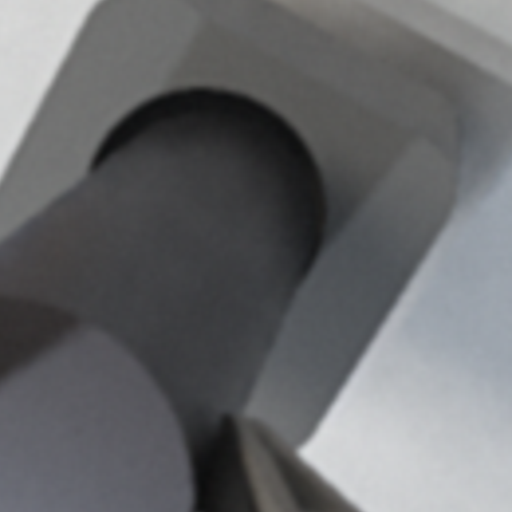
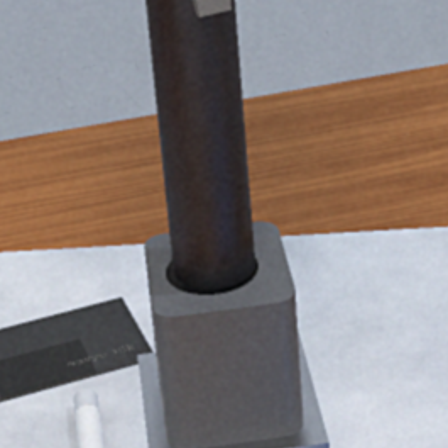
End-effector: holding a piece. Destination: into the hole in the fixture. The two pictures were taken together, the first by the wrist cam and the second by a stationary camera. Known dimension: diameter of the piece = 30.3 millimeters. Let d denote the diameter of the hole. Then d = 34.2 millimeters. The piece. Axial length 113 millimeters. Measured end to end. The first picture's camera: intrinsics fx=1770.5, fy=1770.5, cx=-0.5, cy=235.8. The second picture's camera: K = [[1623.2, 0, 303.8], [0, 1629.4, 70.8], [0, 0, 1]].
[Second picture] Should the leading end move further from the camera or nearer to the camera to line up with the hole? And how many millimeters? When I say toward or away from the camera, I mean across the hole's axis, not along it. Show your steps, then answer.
The second picture: leading end at [214, 266], hole at [212, 269]
The first picture: leading end at [206, 220], hole at [202, 209]
Let g be the gap along the axis, d the offset away from the second picture's camera, and s the offset to the right in the second picture
s ≈ 0.9 mm
In the second picture it looks 0.9 mm out along the axis: 0.85 g + 0.53 d = 0.9
In the first picture it looks 1.4 mm across the axis (right is positive): 0.99 d + 0.13 s = 1.4
Solving: g = 0.3 mm, d = 1.3 mm
=> 1.3 mm nearer

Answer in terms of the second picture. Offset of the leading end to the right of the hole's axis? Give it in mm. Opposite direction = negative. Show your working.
Leading end at [214, 266], hole at [212, 269]
Gap along the axis ≈ 0.3 mm
Pushed straight in, it lands at [214, 266]
Its miss has a component of 2.5 px to the right
Scale that way ≈ 2.74 px/mm
Offset = 2.5 / 2.74 = 0.9 mm
=> +0.9
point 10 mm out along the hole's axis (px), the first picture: [191, 222]
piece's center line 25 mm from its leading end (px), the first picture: [178, 256]
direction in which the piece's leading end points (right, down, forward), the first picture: [0.25, -0.19, 0.95]
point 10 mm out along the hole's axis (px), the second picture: [210, 245]
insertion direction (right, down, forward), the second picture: [0.05, 0.90, 0.43]
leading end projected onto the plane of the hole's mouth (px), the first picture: [207, 220]
